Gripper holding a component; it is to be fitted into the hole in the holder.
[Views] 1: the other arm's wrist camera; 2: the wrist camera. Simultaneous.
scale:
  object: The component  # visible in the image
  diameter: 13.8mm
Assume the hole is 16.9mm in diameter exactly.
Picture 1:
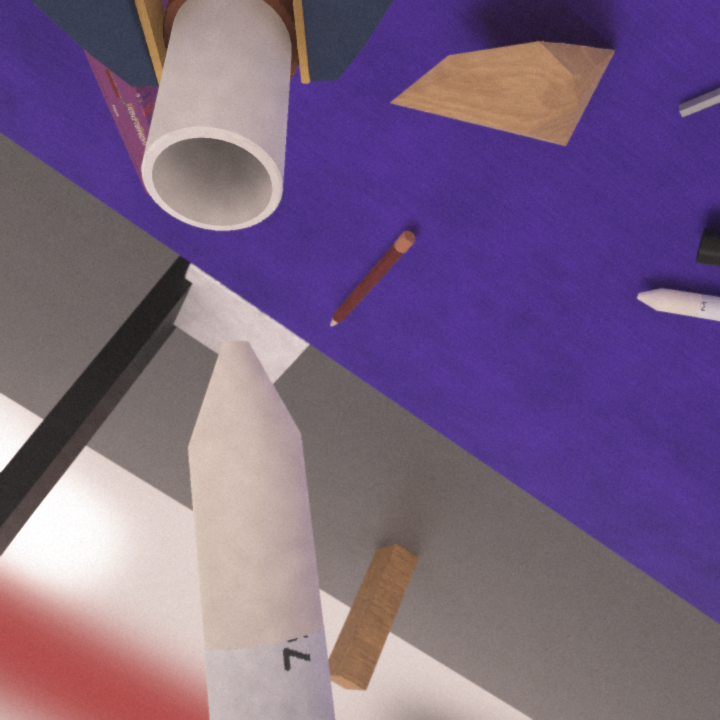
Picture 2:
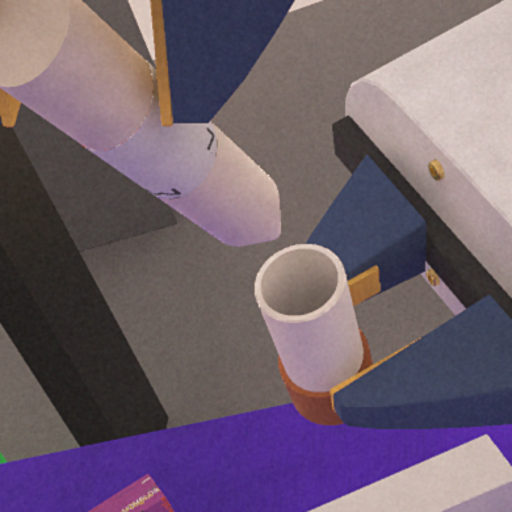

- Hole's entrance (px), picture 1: x=213, y=185
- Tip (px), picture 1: x=235, y=344
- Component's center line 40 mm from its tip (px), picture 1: x=269, y=681
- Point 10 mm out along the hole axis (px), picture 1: x=205, y=238
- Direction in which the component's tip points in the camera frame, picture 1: [-0.14, -0.97, 0.22]
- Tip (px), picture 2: x=272, y=231
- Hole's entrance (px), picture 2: x=299, y=281
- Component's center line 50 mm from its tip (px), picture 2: x=119, y=108
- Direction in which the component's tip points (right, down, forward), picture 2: [0.44, 0.09, 0.90]
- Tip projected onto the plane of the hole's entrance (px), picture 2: x=297, y=304
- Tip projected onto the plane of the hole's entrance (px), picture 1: x=249, y=200

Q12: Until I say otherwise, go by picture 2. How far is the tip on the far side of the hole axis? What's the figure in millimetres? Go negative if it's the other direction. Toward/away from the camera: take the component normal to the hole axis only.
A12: -5.4

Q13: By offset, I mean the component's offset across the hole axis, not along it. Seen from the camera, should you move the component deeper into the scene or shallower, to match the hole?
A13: Deeper

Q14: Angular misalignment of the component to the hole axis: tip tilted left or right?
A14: Right

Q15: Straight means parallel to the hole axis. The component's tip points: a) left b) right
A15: b

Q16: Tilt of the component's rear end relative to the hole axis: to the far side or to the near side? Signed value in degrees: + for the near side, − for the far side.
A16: 12
